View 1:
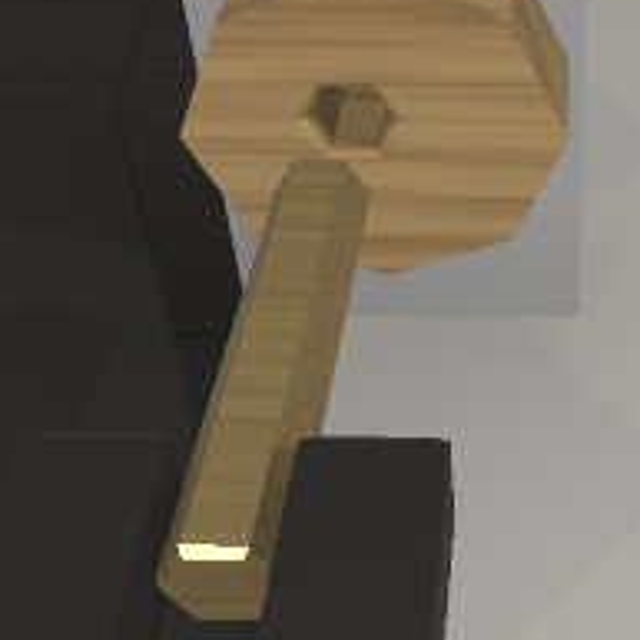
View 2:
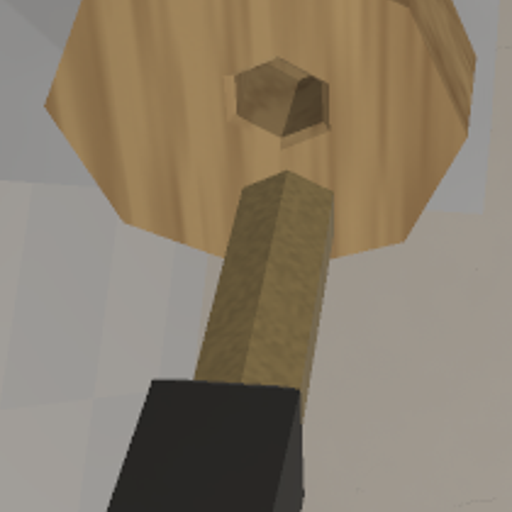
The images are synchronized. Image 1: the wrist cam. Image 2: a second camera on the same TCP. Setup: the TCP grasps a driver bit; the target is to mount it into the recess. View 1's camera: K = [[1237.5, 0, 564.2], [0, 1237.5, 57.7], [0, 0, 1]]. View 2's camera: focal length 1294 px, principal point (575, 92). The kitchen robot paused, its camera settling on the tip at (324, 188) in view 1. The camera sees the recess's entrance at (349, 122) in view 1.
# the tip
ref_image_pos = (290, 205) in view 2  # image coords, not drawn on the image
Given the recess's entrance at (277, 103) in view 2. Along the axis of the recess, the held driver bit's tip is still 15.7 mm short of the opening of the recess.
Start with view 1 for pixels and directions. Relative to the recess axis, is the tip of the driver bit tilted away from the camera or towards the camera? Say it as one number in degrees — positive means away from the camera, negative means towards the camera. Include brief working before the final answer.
If it were straight, the driver bit would be seen about 43° from end-on
It's seen about 41° from end-on
Its tail end leans 43 - 41 = 2° towards the camera, so its tip points away from the camera
Final answer: 2
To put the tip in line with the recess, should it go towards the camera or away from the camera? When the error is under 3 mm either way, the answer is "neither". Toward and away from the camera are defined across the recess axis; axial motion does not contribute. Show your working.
View 1: tip at (324, 188), recess at (349, 122)
View 2: tip at (290, 205), recess at (277, 103)
Let g be the gap along the axis, d the offset away from view 1's camera, and s the offset to the right in view 1
s ≈ -1.1 mm
In view 1 it looks 7.0 mm out along the axis: 0.64 g + 0.77 d = 7.0
In view 2 it looks 4.0 mm across the axis (right is positive): -1.0 d + 0.01 s = 4.0
Solving: g = 15.8 mm, d = -4.0 mm
Final answer: Away
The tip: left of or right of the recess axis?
Left
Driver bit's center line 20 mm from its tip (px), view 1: (286, 334)
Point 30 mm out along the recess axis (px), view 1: (303, 324)
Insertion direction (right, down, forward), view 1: [0.00, -0.59, 0.81]
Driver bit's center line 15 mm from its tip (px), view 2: (266, 320)
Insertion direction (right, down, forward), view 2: [0.00, -0.59, 0.81]
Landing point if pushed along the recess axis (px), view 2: (317, 107)
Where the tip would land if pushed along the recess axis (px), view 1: (346, 93)
